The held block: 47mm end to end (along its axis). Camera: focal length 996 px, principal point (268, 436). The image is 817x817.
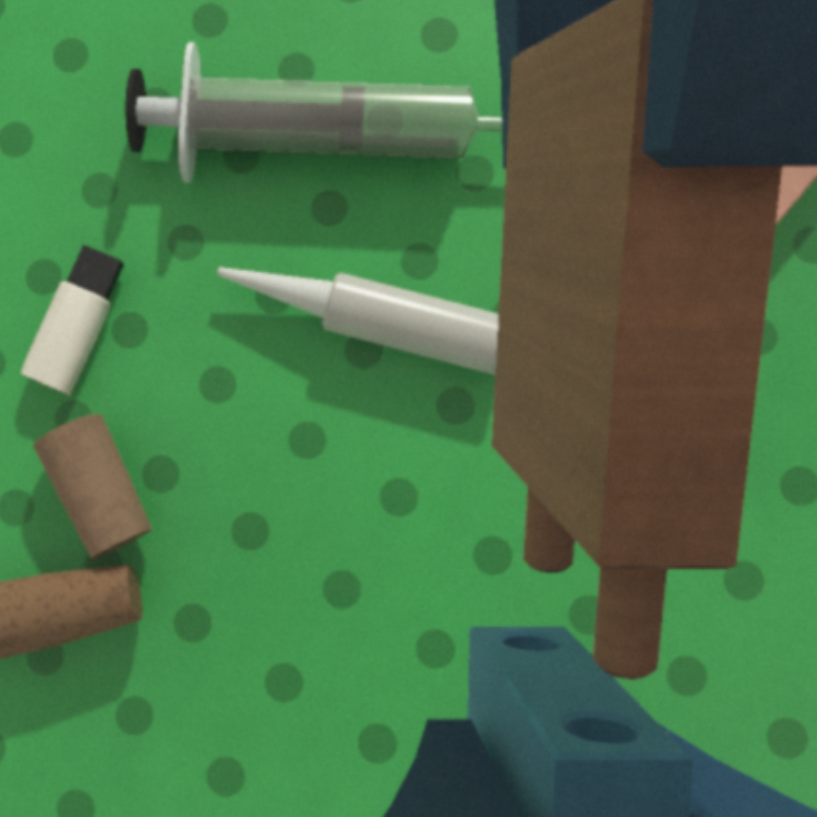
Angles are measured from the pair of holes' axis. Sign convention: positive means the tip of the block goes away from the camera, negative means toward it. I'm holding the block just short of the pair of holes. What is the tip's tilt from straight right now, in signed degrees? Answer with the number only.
7
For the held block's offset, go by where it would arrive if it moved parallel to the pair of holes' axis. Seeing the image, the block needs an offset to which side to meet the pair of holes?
The left
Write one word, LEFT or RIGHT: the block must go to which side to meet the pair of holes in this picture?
LEFT
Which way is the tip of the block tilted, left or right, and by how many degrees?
Left, 2 degrees
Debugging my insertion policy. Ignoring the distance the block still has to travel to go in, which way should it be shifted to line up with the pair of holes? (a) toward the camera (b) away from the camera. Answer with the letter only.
b
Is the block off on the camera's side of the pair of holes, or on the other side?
the camera's side
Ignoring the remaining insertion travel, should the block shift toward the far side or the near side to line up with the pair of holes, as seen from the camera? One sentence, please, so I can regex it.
It should shift toward the far side.
